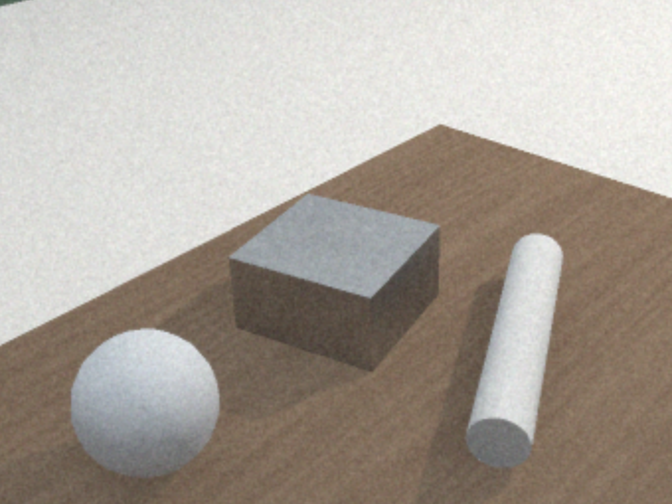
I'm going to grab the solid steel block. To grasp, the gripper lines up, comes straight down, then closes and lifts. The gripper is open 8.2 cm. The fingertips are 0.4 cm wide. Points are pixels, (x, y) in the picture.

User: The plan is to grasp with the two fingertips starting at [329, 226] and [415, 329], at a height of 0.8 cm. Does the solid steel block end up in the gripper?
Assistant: No
